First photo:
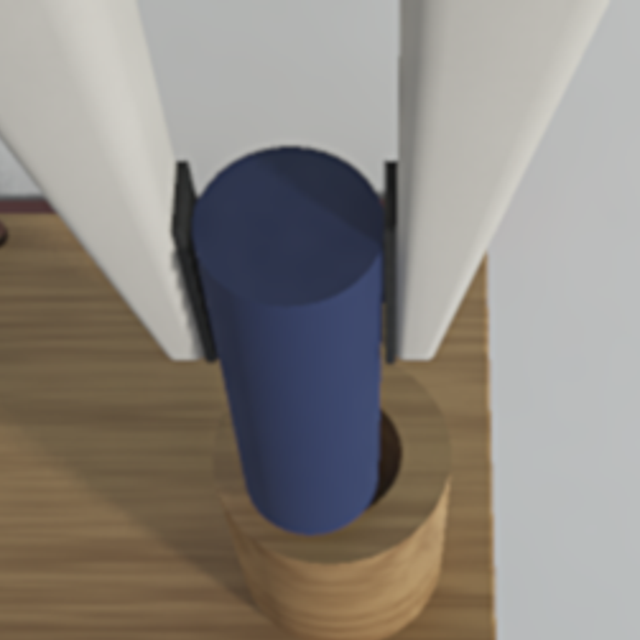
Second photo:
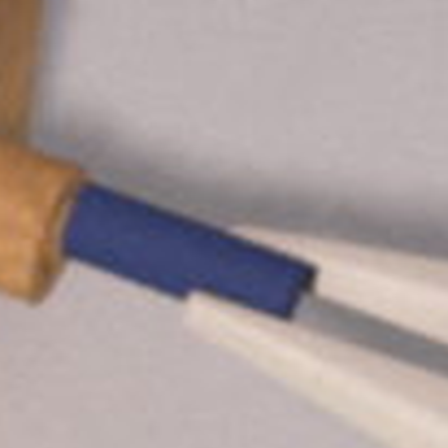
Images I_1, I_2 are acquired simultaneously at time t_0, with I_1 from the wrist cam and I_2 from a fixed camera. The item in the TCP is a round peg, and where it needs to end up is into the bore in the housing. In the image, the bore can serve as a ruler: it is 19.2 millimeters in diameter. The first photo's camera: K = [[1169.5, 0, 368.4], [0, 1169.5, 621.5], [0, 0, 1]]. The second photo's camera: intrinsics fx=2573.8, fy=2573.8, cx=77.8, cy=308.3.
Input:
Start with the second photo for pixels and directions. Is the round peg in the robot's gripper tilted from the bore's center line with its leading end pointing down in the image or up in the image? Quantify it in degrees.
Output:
1° up

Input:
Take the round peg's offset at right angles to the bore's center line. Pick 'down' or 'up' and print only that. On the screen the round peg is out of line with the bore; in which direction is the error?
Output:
up

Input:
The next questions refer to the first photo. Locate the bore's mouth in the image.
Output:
(331, 453)

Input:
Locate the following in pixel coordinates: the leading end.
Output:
(311, 473)

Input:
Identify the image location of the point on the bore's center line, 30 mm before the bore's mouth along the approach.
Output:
(318, 327)

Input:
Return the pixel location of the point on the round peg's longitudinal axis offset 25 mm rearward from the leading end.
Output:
(302, 374)

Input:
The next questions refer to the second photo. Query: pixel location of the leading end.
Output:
(76, 219)

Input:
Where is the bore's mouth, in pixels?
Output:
(59, 236)

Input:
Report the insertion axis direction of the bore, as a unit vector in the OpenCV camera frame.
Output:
[-0.92, -0.34, 0.22]

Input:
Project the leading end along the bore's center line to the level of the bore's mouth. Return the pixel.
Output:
(66, 215)

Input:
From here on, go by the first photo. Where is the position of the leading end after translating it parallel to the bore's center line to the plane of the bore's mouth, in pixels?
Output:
(312, 482)

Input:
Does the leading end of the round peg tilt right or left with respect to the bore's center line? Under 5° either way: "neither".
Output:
neither
